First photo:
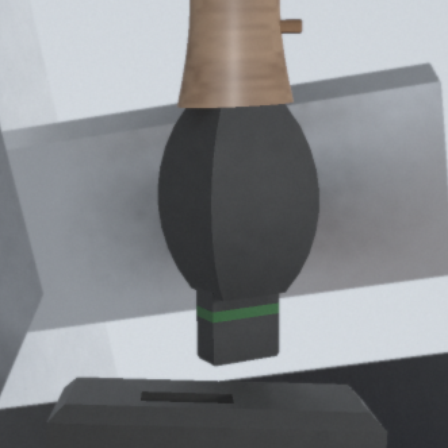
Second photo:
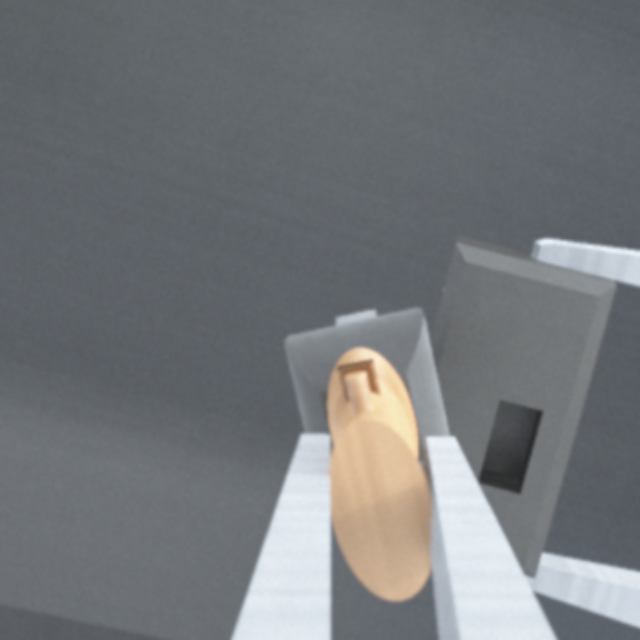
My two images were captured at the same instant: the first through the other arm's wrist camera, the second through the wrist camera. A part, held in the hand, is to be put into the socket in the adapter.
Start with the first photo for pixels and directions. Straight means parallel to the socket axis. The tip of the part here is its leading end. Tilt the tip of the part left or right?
Left
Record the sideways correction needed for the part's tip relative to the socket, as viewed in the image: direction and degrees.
Left, 2.8°
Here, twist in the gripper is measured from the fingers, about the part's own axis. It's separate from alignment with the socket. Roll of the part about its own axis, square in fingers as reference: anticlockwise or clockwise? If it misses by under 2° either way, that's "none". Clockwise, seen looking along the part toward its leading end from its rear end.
anticlockwise
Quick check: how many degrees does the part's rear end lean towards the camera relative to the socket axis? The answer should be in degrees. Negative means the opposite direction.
6.8
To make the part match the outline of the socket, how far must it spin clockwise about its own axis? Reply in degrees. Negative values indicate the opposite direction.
26.4
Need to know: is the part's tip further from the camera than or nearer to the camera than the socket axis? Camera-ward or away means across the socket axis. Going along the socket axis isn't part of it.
further
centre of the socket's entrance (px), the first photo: [187, 397]
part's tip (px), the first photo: [238, 357]
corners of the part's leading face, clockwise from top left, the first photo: [199, 358], [260, 348], [277, 356], [215, 366]
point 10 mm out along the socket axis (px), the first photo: [189, 321]
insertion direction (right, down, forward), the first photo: [-0.03, 0.98, 0.17]
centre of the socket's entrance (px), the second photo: [510, 447]
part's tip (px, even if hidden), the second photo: [364, 352]
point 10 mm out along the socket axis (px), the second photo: [511, 463]
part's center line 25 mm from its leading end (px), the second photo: [369, 399]
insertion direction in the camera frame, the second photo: [0.07, -0.13, 0.99]
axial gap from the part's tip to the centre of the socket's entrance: 1.7 mm
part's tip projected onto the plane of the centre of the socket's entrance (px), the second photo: [365, 350]
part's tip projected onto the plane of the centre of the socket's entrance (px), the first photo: [237, 368]
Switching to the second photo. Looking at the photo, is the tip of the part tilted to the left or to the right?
To the left.
